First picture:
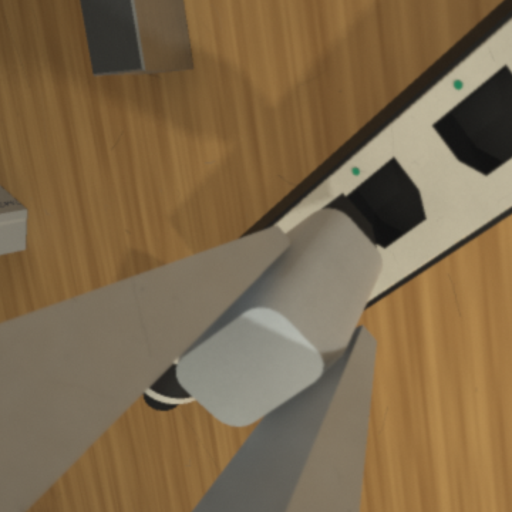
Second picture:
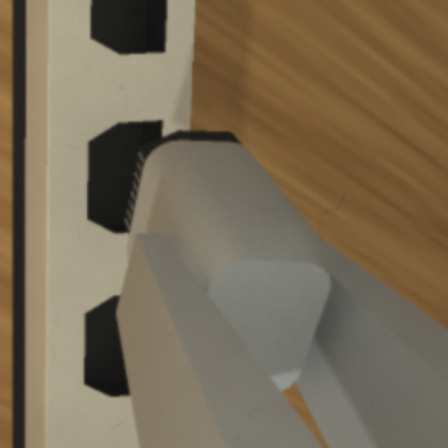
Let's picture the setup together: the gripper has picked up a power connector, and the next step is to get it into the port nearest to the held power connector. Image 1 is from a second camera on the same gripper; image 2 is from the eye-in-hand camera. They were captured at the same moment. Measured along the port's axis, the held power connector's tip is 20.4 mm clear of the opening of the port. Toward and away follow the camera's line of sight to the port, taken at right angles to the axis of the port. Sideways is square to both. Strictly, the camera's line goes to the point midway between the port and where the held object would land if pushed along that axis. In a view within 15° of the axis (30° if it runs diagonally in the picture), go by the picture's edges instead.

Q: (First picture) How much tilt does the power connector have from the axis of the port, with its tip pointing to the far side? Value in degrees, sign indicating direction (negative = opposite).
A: 19
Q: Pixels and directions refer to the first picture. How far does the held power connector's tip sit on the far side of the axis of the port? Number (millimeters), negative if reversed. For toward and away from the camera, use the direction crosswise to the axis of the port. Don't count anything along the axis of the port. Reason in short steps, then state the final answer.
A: The first picture: tip at [327, 247], port at [384, 207]
The second picture: tip at [173, 187], port at [124, 178]
Let g be the gap along the axis, d the offset away from the first picture's camera, and s the offset downward in the first picture
s ≈ -0.1 mm
In the first picture it looks 14.3 mm out along the axis: 0.66 g + 0.75 d = 14.3
In the second picture it looks -0.9 mm across the axis (down is positive): -0.96 d + 0.29 s = -0.9
Solving: g = 20.6 mm, d = 0.9 mm
Answer: 0.9
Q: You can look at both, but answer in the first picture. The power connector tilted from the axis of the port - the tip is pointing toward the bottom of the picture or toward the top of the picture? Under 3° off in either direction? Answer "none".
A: Up
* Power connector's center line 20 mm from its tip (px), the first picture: [297, 294]
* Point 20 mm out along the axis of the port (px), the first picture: [331, 245]
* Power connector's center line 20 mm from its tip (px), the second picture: [205, 243]
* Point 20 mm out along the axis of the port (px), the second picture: [172, 192]
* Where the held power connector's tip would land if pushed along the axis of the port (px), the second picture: [124, 173]
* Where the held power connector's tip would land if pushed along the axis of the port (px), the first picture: [382, 209]
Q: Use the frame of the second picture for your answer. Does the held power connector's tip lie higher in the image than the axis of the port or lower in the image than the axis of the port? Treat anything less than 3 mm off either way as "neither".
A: neither
